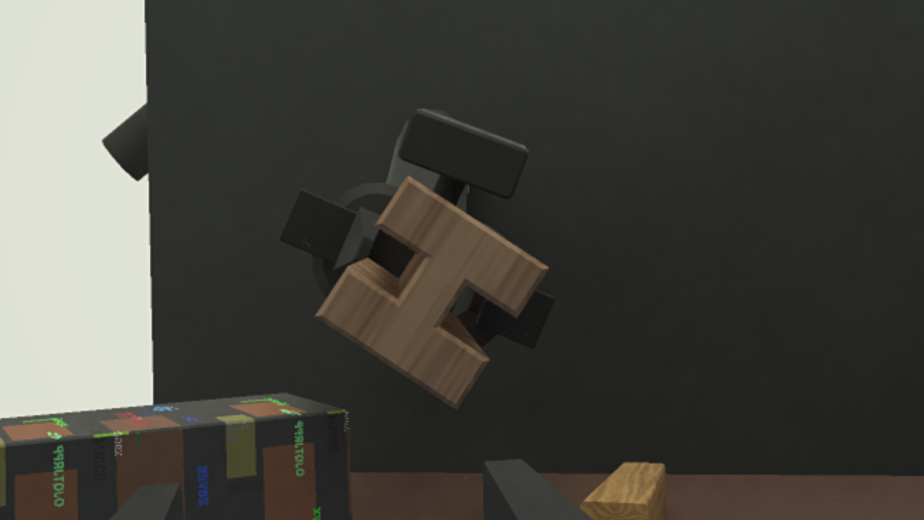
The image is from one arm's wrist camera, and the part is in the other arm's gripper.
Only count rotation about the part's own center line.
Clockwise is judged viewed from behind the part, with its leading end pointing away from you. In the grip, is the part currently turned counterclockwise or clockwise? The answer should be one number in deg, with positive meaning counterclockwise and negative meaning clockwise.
10
